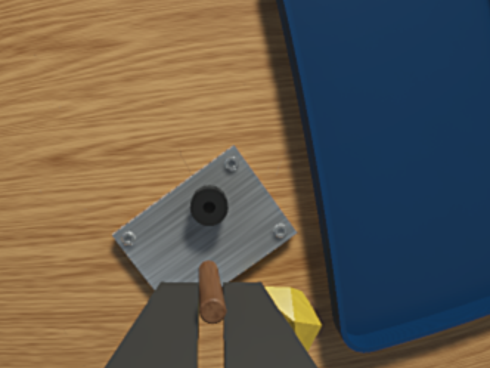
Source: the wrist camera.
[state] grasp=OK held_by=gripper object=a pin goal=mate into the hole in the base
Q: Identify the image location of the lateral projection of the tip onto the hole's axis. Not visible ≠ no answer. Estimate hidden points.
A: [207, 263]
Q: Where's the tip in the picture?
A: [208, 269]
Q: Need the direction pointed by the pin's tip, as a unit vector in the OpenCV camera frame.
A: [-0.03, -0.01, 1.00]
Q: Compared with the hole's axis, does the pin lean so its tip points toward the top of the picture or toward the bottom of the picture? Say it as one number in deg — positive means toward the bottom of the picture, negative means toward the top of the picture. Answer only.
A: 5.1
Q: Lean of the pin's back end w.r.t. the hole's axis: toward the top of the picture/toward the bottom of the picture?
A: Up
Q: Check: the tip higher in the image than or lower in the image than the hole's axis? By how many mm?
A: Lower, 1.6 mm
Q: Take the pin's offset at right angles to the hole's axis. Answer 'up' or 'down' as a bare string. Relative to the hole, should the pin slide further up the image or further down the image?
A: up
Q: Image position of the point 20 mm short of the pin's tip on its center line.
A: [210, 291]
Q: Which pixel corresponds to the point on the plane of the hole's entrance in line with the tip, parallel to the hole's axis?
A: [209, 211]
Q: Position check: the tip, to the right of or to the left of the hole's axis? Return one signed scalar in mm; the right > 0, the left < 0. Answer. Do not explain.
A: 0.1
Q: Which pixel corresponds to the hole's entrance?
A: [209, 207]
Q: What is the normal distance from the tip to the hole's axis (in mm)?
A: 1.7 mm
